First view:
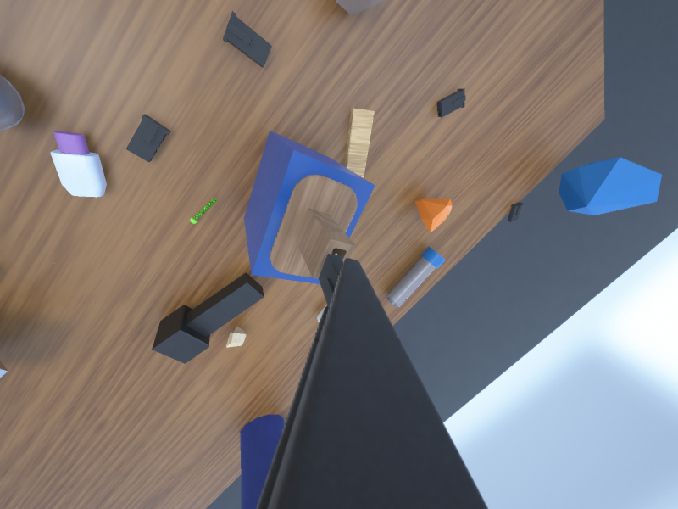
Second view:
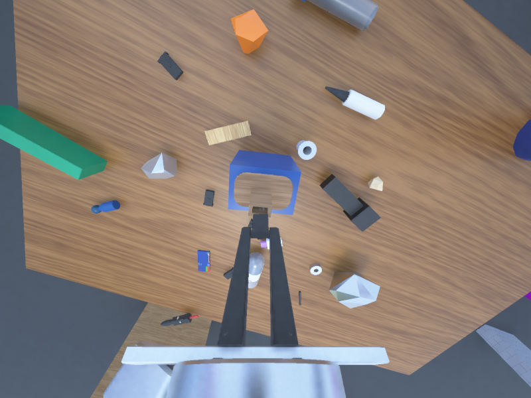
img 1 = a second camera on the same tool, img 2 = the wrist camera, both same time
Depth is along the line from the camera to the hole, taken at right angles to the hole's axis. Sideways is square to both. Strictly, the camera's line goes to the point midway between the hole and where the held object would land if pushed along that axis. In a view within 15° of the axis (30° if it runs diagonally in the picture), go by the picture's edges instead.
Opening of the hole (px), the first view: (334, 262)
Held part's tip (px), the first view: (329, 267)
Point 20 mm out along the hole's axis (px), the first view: (354, 293)
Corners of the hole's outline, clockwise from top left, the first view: (334, 247), (347, 250), (334, 275), (321, 273)
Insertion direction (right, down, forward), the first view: [-0.36, -0.51, 0.78]
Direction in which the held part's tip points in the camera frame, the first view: [-0.27, -0.50, 0.82]
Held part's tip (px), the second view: (260, 216)
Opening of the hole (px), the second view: (260, 210)
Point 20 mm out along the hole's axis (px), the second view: (259, 223)
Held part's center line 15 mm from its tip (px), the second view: (260, 228)
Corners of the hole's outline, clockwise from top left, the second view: (252, 206), (268, 207), (267, 214), (251, 213)
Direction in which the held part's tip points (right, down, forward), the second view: [-0.01, -0.50, 0.87]
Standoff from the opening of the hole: 4 mm
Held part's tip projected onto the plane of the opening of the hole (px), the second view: (260, 214)
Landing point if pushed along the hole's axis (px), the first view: (326, 262)
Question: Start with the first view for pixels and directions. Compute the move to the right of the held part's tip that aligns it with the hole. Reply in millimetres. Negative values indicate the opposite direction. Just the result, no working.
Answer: 3
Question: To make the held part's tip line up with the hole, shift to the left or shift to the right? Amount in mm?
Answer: 3 mm right
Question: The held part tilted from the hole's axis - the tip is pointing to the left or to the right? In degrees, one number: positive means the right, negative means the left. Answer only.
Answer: 4
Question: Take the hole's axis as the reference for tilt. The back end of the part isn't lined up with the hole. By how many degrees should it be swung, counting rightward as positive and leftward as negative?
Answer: +4°
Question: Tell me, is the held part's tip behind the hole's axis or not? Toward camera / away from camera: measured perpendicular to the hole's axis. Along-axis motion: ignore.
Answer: No
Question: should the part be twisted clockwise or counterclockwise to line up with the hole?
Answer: clockwise
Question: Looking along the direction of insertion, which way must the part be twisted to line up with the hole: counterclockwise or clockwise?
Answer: clockwise
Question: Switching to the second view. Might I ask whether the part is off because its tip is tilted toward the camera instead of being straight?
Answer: Yes
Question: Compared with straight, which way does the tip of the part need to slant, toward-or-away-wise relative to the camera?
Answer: Away from the camera
